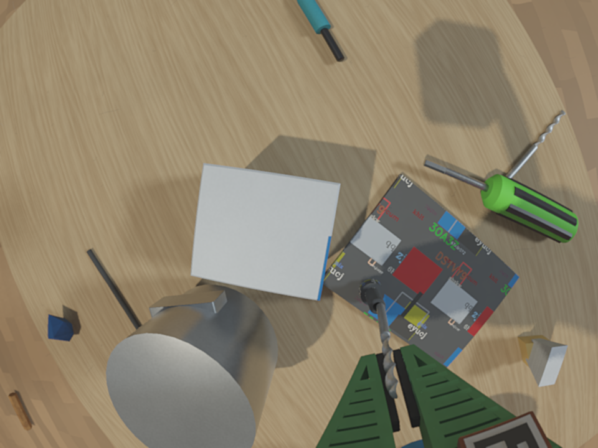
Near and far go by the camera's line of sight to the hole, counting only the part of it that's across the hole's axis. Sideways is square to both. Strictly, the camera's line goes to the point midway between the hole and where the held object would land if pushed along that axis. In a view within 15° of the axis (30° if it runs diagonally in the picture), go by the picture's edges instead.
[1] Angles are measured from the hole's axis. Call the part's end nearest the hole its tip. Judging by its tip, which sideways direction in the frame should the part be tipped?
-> Left
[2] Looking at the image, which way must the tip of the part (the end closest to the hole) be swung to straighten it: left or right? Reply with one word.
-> left
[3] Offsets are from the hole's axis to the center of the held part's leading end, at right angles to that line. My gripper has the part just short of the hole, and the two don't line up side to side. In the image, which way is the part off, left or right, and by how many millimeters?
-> Right, 1 mm
